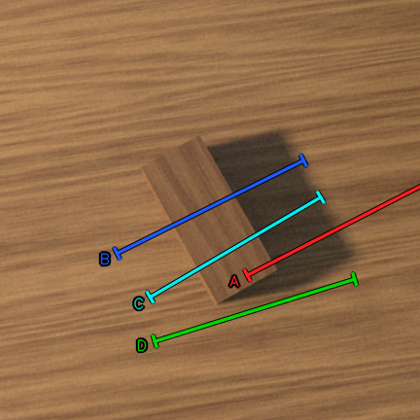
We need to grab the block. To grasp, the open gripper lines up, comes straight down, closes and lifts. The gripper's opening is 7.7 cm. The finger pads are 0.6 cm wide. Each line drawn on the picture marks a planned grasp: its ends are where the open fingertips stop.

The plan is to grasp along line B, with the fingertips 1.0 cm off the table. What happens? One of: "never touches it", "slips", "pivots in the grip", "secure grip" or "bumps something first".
secure grip
